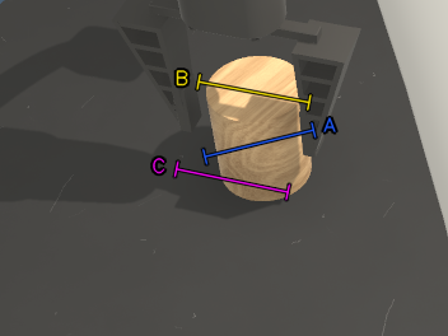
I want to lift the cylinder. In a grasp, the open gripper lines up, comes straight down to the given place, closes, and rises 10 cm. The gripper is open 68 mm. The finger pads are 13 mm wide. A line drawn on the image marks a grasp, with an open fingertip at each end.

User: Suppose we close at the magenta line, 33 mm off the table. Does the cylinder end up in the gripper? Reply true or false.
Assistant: false
